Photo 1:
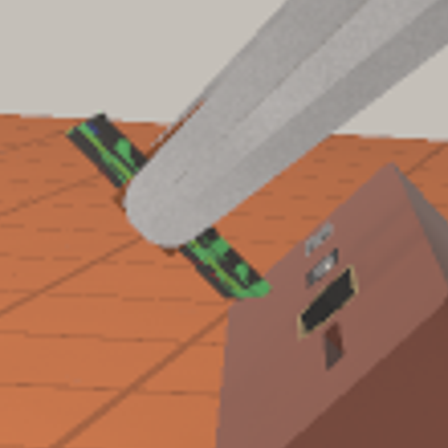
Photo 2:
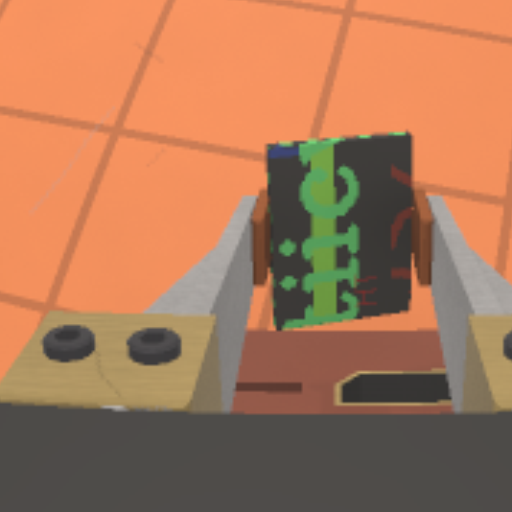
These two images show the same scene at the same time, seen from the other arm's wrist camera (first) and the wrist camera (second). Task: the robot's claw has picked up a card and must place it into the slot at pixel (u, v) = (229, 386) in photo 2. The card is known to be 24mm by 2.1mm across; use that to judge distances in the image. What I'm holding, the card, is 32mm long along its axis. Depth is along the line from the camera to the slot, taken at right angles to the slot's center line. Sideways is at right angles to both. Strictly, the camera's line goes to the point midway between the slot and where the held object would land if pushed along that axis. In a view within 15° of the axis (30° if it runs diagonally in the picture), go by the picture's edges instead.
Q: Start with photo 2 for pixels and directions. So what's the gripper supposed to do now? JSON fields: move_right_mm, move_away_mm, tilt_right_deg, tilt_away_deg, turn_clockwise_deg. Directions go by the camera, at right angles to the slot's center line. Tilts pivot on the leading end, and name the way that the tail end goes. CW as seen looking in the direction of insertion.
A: {"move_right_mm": -19.9, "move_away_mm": -4.7, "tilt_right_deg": 1, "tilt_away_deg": 1, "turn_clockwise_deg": 17}
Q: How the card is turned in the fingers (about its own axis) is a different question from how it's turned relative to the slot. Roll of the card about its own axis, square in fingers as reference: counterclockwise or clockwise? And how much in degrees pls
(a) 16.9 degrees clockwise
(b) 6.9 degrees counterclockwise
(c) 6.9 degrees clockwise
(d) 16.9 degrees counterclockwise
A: d
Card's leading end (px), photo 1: x=248, y=294
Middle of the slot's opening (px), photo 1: x=333, y=344
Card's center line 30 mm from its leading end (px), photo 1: x=93, y=135
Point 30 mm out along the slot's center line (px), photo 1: x=171, y=180
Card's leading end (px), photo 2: x=343, y=319
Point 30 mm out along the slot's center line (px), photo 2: x=219, y=222
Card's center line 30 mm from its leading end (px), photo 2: x=340, y=150
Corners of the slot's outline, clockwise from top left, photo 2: x=159, y=380, x=302, y=383, x=301, y=392, x=156, y=389
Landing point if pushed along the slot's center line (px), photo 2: x=343, y=370
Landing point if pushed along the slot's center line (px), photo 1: x=298, y=345
